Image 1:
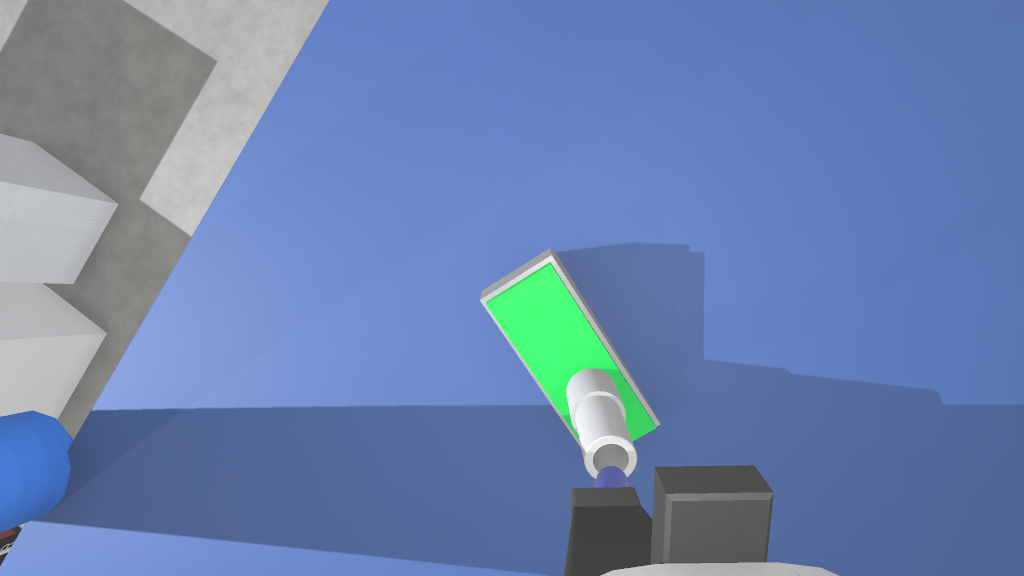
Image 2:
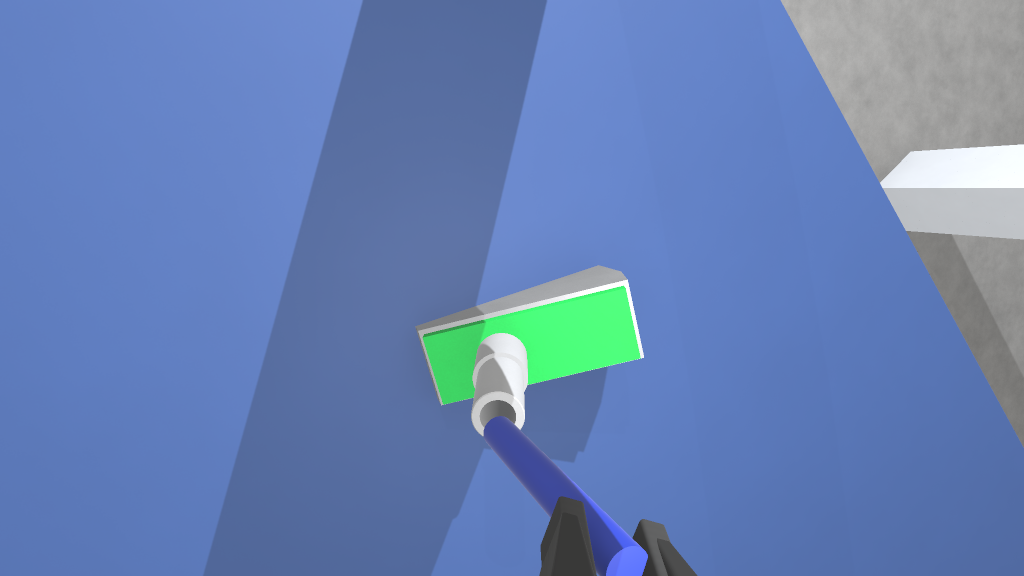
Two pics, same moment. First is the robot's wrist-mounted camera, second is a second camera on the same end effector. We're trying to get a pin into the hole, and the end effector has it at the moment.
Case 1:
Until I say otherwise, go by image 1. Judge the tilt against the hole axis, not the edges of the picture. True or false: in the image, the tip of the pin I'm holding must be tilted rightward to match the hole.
False
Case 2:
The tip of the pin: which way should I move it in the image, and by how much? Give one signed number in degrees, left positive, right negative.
5.3°
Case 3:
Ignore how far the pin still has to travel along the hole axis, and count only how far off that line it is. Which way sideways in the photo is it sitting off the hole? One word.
left
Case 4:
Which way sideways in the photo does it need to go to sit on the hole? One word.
right
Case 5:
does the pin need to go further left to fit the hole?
no
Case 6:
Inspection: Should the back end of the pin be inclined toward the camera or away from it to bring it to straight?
The back end should be inclined 22.2° away from the camera.
